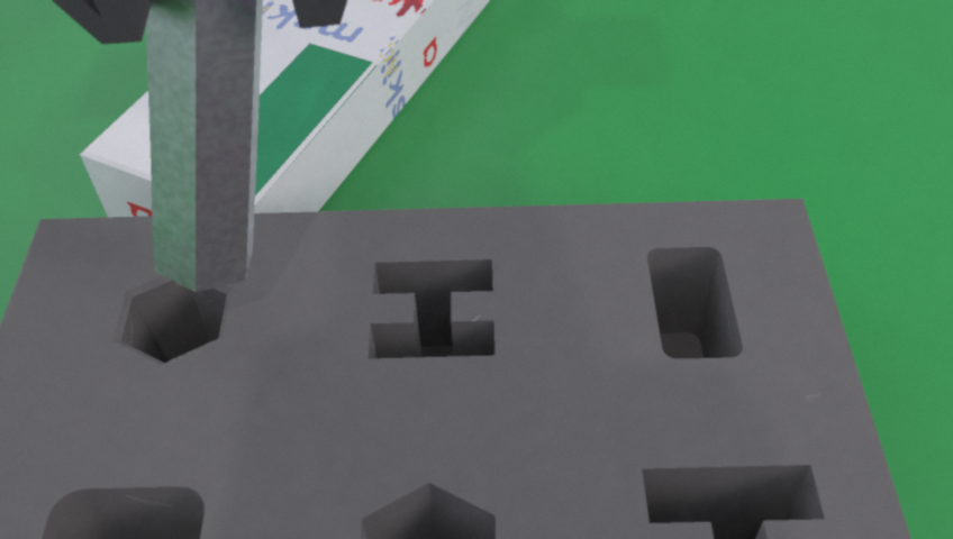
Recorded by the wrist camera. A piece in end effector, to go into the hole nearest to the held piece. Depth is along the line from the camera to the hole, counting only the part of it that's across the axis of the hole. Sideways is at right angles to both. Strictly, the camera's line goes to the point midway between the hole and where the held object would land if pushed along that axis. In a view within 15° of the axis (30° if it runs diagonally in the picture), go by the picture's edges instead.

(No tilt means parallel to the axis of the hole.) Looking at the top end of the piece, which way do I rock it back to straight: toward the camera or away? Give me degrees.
Toward the camera, 7°

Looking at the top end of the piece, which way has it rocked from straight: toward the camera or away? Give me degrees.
Away from the camera, 7°

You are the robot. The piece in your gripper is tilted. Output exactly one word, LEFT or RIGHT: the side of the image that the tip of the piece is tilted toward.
LEFT

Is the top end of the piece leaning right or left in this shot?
Right.

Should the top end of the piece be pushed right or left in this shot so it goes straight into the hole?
Left.

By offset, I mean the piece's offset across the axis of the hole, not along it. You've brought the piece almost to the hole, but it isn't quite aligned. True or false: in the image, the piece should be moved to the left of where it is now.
True
